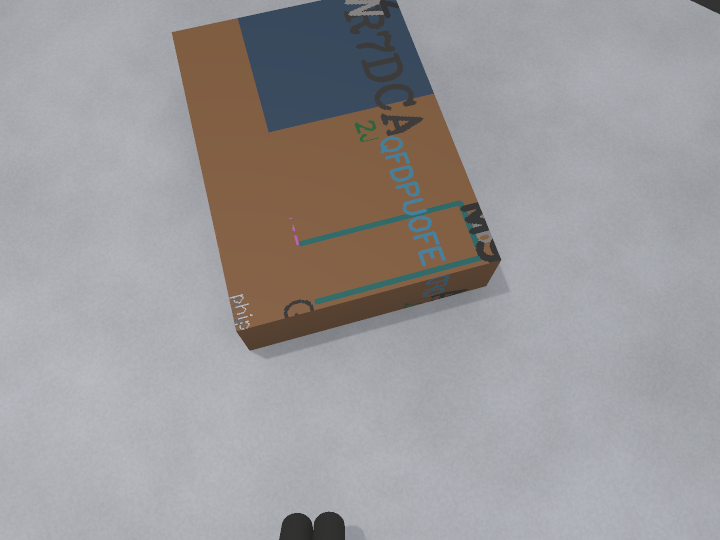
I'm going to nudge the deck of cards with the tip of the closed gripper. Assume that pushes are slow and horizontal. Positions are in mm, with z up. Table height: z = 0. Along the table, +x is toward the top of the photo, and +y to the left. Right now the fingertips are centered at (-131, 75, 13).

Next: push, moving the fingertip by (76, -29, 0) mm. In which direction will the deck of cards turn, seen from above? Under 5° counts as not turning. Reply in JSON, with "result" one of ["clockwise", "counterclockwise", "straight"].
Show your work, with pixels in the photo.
The push goes from (313, 527) to (428, 222).
In the photo, it goes mostly up.
The center of mass is at (324, 155). Projected to the push's height, it's at (324, 148).
The push's line passes right of the center of mass.
Pushing up, right of the center of mass, turns it counterclockwise.
Answer: {"result": "counterclockwise"}

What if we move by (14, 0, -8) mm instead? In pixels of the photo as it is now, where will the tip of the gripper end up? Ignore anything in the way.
(317, 463)

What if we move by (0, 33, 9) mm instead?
(154, 528)
